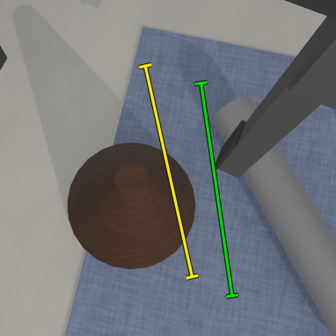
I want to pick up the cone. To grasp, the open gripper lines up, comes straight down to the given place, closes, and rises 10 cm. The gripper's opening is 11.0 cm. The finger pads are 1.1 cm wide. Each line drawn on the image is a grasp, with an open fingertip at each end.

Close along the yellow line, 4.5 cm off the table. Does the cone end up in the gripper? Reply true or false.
false
